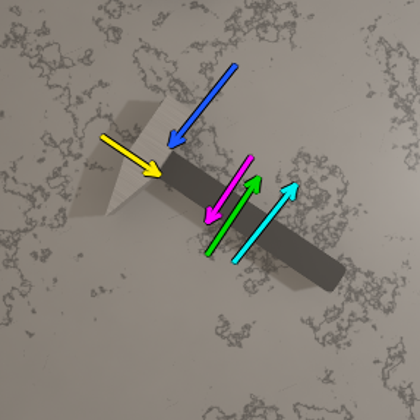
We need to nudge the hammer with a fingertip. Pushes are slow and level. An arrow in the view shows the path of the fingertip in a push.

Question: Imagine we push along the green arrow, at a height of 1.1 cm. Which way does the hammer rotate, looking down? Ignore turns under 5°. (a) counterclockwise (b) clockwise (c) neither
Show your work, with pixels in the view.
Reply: The push goes from [207, 254] to [257, 178].
In the view, it goes mostly up.
The center of mass is at [162, 157].
The push's line passes right of the center of mass.
Pushing up, right of the center of mass, turns it counterclockwise.
Answer: a
